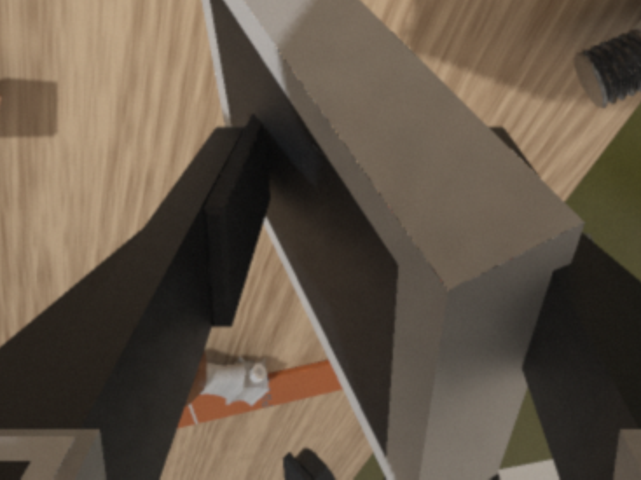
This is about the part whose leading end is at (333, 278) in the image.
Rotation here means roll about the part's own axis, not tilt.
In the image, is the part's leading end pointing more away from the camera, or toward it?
away

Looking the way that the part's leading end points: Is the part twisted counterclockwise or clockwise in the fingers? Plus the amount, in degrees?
counterclockwise, 28°

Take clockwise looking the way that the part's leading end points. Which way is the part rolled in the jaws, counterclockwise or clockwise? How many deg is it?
counterclockwise, 28°

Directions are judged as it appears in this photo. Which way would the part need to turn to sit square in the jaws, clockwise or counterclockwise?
clockwise

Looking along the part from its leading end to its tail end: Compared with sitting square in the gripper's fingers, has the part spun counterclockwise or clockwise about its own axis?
clockwise
